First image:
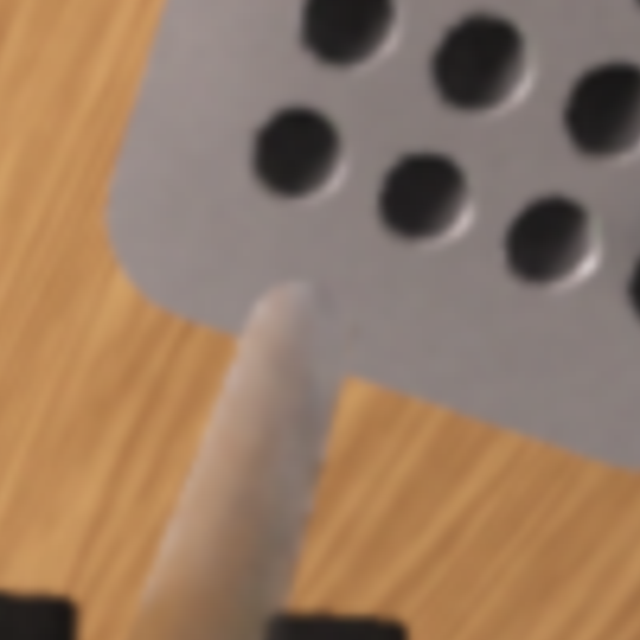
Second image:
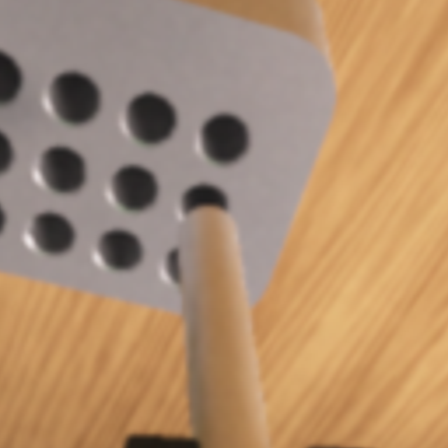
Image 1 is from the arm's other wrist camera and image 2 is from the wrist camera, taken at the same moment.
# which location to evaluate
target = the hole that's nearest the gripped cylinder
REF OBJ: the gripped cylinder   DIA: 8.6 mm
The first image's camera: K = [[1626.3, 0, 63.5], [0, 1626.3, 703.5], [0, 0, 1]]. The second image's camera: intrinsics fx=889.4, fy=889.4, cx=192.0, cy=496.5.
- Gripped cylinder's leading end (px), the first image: (301, 332)
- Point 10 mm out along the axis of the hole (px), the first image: (291, 185)
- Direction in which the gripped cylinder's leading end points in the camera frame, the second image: [-0.05, -0.73, 0.69]
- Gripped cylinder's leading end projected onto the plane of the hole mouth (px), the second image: (209, 120)
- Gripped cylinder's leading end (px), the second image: (206, 234)
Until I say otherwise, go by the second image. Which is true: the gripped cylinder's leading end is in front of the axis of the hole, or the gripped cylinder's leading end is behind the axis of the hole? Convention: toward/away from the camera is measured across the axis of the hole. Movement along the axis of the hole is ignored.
In front
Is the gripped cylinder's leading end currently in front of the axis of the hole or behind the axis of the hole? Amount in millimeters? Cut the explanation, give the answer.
In front, 4 mm
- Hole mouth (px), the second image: (223, 140)
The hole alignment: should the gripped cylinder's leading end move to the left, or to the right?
Right
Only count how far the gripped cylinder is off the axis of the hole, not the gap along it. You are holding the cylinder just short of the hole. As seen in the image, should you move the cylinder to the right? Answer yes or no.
Yes
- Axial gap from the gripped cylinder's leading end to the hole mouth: 37 mm
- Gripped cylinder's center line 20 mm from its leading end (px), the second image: (215, 315)
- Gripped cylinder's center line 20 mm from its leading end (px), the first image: (268, 437)
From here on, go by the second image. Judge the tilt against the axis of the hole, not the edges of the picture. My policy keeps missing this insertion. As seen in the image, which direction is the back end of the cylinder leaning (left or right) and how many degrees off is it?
Right, 4 degrees
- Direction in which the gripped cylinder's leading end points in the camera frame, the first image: [0.23, -0.56, 0.80]
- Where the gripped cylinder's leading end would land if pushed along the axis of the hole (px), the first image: (318, 192)
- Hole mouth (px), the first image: (297, 155)
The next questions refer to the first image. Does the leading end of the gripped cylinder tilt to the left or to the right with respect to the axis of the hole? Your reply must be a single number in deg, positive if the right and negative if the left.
+4
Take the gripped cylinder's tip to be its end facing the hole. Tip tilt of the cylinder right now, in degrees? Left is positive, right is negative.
-4°
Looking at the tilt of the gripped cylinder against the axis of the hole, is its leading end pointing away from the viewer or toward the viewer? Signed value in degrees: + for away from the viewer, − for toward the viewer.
0
